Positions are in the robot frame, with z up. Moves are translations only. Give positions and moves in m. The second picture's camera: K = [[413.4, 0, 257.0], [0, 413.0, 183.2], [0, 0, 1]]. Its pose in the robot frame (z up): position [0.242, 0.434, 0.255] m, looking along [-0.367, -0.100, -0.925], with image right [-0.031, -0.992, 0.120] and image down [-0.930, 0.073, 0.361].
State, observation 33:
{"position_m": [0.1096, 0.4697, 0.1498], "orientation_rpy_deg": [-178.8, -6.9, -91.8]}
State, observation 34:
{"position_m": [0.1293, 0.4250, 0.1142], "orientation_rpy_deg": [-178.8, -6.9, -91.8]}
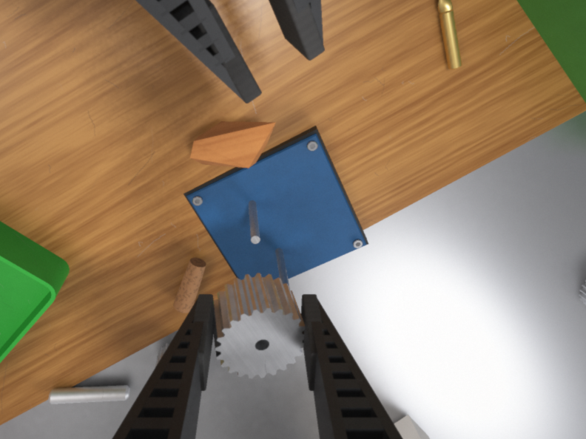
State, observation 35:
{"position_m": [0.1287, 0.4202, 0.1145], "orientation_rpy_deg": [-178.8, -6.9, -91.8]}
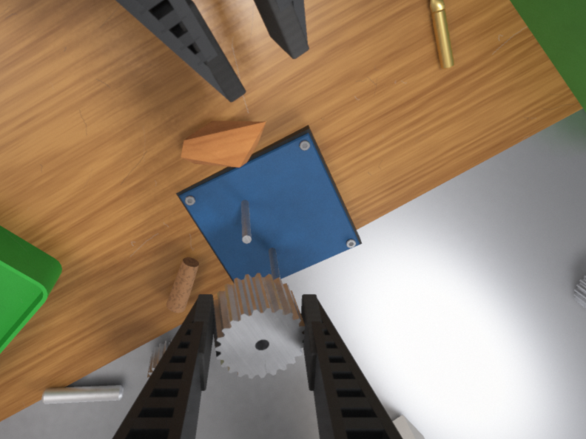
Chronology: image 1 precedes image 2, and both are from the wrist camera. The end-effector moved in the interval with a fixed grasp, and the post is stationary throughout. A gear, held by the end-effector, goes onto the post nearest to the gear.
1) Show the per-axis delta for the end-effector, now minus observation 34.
[-0.0006, -0.0048, 0.0003]
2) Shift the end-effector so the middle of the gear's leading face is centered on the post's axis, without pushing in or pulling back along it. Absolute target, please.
[0.1279, 0.4216, 0.1144]
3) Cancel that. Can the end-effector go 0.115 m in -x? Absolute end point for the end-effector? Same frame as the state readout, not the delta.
[0.0137, 0.4202, 0.1145]
